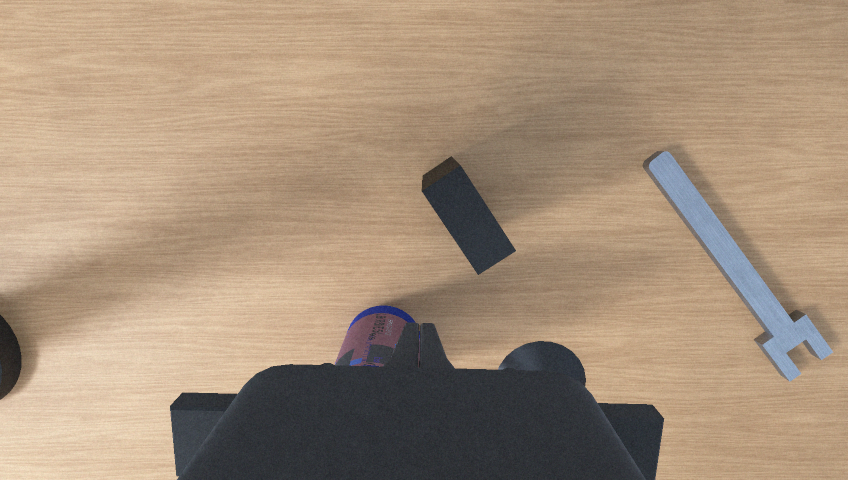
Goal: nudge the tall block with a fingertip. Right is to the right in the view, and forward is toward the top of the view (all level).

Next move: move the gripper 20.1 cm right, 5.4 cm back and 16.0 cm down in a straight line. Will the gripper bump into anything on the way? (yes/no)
no
